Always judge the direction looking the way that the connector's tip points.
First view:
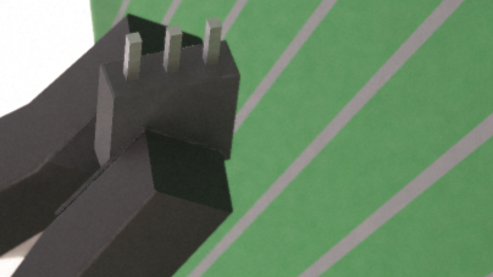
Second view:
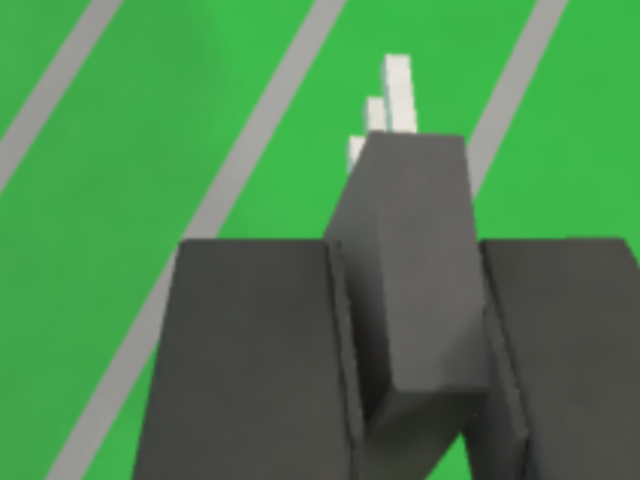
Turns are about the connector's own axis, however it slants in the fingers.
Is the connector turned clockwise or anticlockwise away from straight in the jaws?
clockwise
